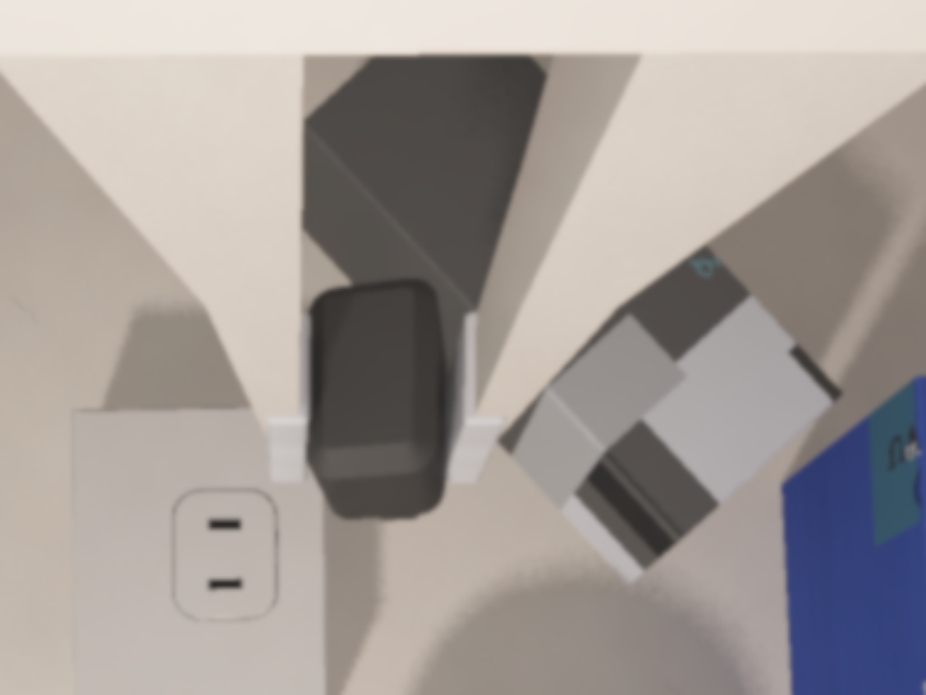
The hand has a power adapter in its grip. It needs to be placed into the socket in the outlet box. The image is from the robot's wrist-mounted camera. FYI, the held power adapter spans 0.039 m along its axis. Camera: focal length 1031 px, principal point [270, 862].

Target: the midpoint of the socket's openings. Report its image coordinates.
[224, 554]

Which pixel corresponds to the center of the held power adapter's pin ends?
[400, 478]

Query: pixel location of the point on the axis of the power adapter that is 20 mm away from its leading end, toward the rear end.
[385, 428]

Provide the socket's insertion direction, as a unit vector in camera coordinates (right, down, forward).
[0.02, 0.01, 1.00]

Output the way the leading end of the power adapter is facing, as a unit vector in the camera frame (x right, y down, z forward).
[0.23, 0.01, 0.97]

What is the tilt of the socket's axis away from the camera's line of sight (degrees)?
18 deg

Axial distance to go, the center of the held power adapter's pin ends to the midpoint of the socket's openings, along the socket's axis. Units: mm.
44.1 mm

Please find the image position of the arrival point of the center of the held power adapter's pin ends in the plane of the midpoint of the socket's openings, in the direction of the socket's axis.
[379, 558]

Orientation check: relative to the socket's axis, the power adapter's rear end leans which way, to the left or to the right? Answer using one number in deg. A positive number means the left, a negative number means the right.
12

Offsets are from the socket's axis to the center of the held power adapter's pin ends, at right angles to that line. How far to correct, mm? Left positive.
32.6 mm

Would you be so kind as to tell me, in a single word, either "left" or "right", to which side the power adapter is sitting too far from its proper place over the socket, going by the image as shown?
right
